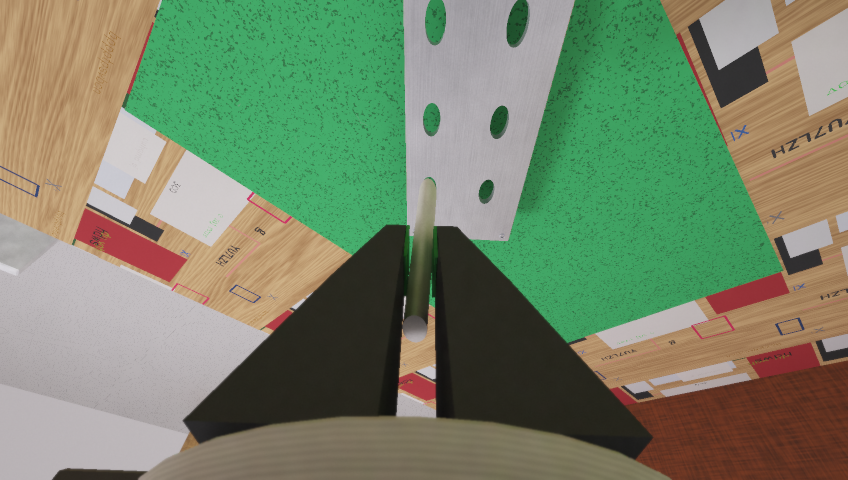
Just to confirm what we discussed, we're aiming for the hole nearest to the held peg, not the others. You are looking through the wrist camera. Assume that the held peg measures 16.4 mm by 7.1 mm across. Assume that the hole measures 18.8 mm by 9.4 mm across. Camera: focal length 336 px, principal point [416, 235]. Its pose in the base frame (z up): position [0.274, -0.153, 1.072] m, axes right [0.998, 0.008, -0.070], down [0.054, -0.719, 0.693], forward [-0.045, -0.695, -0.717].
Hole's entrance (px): [431, 120]
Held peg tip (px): [427, 194]
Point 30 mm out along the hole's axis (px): [429, 148]
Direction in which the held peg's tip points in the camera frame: [0.08, -0.74, 0.67]
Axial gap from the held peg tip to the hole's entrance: 65 mm
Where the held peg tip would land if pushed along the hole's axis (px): [433, 121]
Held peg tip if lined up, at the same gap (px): [425, 193]
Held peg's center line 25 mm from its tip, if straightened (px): [424, 238]
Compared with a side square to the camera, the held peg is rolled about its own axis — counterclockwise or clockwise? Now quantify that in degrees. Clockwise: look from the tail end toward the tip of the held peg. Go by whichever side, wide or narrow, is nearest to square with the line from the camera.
2.7° counterclockwise
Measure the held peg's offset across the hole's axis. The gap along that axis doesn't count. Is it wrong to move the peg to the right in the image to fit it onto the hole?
Yes
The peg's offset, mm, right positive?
1 mm
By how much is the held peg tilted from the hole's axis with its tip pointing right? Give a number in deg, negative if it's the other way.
0.7
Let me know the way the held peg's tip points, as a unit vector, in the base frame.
[0.01, 0.07, -1.00]
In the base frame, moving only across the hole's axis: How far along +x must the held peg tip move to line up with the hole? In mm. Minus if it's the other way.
-1
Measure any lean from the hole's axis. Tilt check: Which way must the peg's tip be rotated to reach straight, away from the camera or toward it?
The tip must be rotated 3.8° away from the camera.
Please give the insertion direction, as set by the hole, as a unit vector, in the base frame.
[0.00, 0.00, -1.00]
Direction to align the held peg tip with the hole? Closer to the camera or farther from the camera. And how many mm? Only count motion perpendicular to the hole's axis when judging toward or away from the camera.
1 mm closer
